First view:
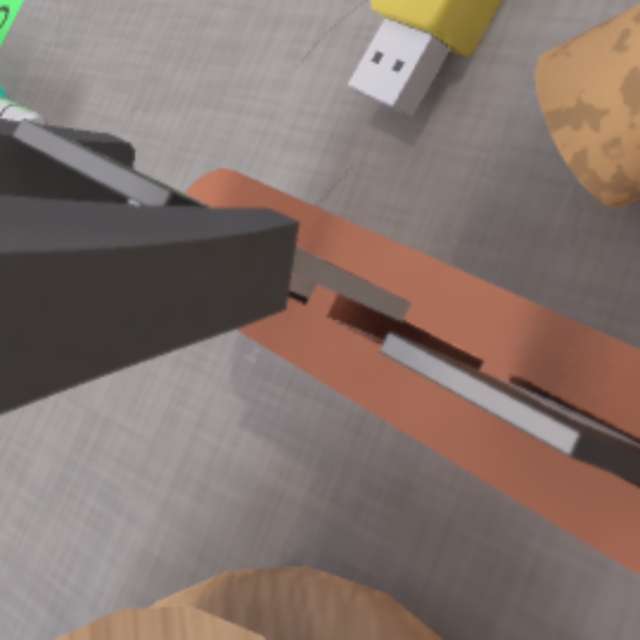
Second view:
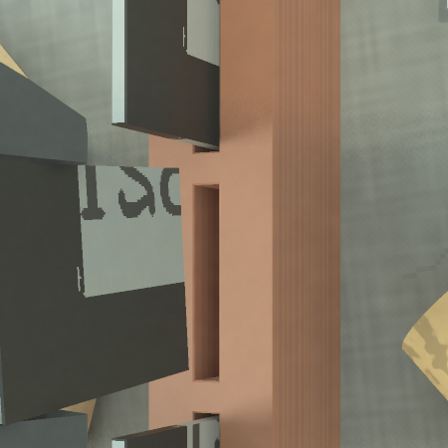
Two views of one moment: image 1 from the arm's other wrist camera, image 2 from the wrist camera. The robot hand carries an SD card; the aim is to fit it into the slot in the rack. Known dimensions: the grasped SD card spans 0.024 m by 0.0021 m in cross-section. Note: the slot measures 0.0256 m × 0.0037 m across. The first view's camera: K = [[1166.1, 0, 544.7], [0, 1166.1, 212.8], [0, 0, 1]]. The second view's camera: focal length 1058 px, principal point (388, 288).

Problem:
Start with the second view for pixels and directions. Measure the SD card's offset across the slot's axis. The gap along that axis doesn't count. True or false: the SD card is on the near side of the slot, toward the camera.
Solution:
True

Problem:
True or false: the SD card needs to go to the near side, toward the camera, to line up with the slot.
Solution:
False

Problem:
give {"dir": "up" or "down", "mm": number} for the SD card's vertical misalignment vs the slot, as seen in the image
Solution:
{"dir": "up", "mm": 1.5}

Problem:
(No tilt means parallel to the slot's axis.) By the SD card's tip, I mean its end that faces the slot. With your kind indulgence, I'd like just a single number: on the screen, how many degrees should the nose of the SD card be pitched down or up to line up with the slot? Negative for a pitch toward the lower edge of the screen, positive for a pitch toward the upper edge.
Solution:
-5°

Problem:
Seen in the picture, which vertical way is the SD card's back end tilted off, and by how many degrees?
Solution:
Down, 5°

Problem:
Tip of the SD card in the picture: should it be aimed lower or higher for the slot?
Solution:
lower
